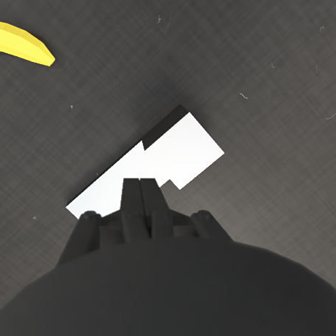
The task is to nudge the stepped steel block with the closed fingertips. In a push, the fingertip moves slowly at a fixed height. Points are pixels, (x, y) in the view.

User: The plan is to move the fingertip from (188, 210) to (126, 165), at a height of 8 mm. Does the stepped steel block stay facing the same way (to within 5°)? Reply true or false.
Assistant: false
